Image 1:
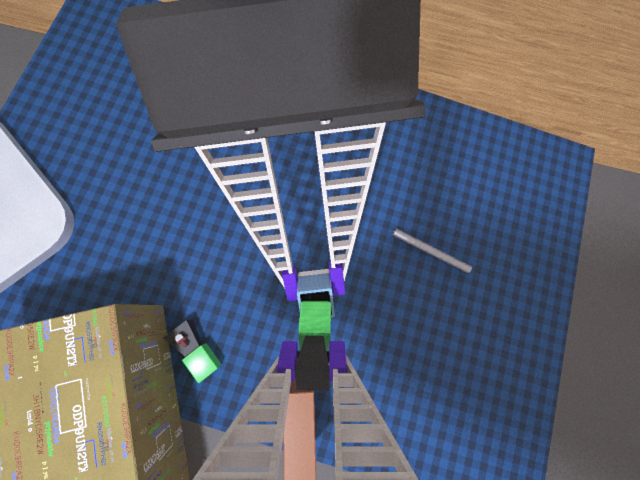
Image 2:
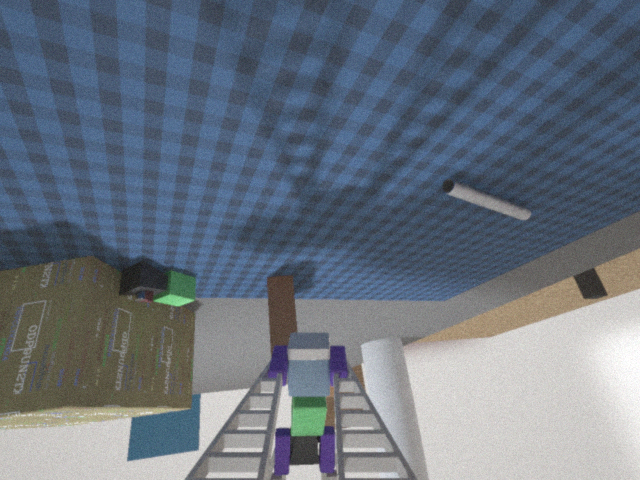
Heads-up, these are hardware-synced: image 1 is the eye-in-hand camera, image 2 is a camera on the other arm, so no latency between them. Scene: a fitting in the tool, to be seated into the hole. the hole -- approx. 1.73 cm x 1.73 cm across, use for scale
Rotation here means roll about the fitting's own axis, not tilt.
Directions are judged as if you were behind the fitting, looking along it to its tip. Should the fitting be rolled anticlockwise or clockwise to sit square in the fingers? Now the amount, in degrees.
0°
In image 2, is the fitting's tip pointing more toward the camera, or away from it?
toward
